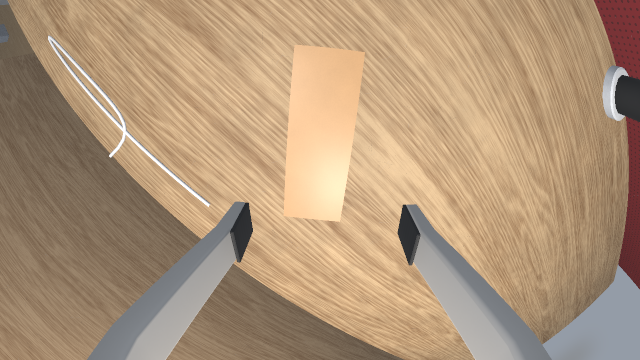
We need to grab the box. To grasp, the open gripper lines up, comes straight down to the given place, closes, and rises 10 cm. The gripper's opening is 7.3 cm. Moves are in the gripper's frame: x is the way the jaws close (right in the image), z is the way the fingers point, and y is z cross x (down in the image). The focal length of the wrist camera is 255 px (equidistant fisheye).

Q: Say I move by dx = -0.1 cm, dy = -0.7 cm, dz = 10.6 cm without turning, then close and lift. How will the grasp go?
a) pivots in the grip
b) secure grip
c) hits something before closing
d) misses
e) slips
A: b
